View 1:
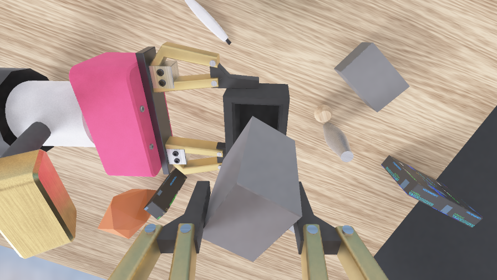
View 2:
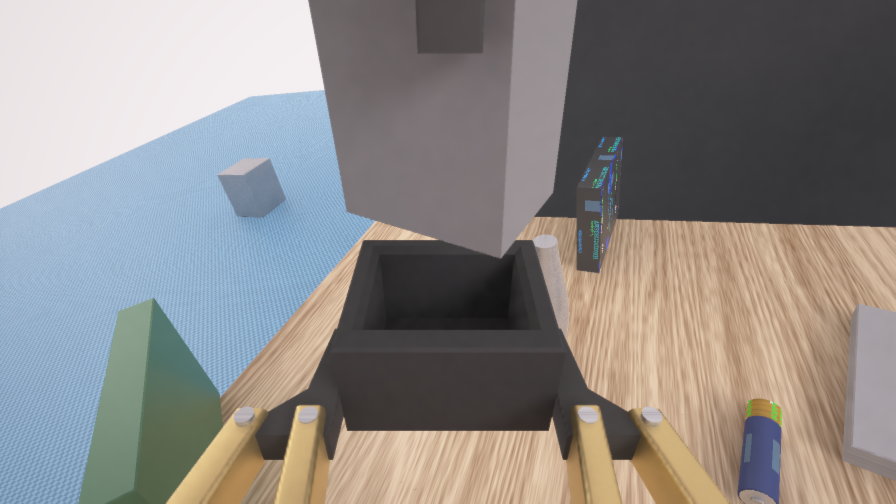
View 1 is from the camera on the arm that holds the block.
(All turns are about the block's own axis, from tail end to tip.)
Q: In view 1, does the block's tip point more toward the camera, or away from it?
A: Away
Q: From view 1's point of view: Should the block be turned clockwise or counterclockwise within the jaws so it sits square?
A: Counterclockwise
